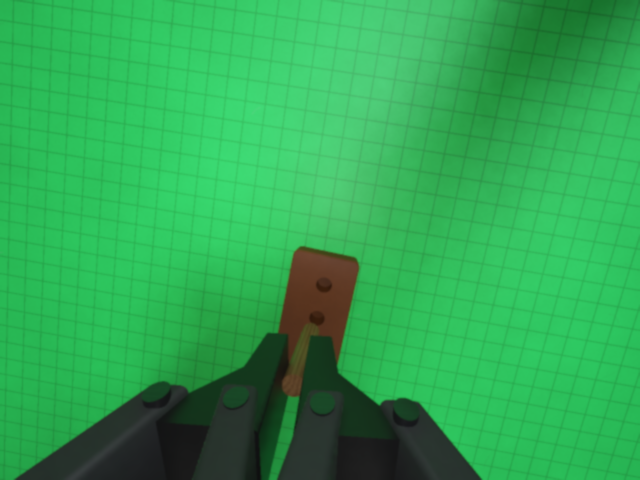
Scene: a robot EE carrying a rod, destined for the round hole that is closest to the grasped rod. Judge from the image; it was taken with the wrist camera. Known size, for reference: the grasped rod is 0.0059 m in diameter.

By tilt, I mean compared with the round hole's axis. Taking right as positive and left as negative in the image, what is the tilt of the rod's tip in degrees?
2°
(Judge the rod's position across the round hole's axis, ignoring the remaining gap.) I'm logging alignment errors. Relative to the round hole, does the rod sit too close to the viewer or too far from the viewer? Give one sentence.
It sits too close to the viewer.
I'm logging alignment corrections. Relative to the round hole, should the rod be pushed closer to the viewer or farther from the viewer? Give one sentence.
It should be pushed farther from the viewer.
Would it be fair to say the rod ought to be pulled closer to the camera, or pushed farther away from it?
pushed
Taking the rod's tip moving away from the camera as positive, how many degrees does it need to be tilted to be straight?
-2°
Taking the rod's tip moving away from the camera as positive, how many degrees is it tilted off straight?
2°
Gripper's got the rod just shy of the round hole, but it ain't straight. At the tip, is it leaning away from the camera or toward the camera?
Away
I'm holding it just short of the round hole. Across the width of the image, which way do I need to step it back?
To the right.
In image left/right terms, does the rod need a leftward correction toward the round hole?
No
